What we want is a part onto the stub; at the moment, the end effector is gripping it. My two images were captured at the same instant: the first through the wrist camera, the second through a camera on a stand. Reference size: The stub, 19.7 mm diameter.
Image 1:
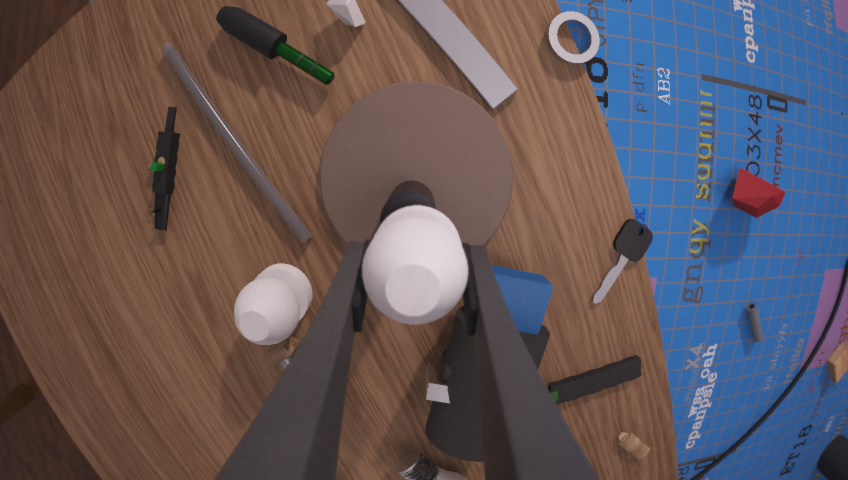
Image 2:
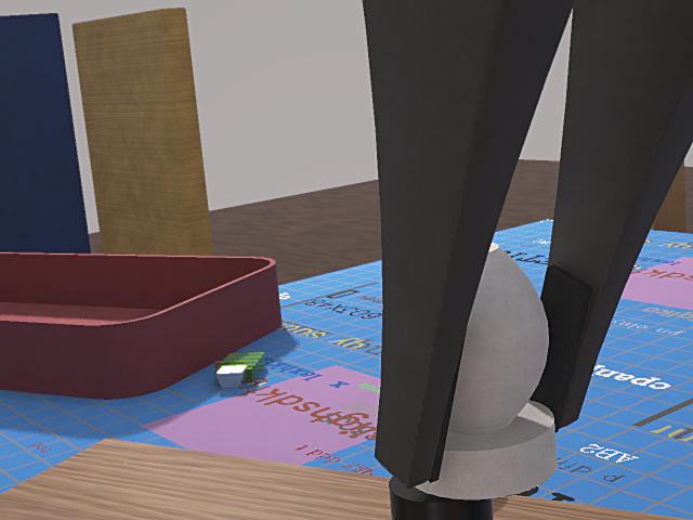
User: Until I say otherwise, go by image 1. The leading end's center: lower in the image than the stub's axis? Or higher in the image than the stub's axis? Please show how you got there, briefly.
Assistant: Leading end at (417, 248), stub at (409, 220)
Gap along the axis ≈ 4.3 mm
Pushed straight on, it lands at (417, 245)
Its miss has a component of 24.8 px toward the bottom of the picture
Scale that way ≈ 2.9 px/mm
Offset = 24.8 / 2.9 = 8.6 mm
=> Lower

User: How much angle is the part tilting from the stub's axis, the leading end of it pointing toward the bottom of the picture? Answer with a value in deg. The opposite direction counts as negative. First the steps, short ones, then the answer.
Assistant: Leading end at (417, 248)
30 mm back along its center line: (414, 275)
If it were straight, that would be at (416, 275)
The difference has a component of 0.0 px toward the top of the picture
At about 3.64 px/mm, that's 0.0 / 3.64 = 0.0 mm
Its tail end leans asin(0.0 / 30) = 0° that way
=> 0

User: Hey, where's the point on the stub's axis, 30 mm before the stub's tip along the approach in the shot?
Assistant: (406, 240)

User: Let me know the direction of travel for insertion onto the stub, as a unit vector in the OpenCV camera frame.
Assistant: [-0.01, -0.22, 0.98]

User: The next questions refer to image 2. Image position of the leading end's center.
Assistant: (479, 467)

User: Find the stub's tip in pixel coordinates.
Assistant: (439, 481)

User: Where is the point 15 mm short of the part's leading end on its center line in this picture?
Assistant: (473, 391)

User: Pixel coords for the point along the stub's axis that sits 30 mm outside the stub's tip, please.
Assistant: (428, 331)

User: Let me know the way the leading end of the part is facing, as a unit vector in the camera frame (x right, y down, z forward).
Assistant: [0.10, 0.97, 0.21]

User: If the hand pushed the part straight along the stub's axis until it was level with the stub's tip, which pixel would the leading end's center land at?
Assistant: (481, 488)
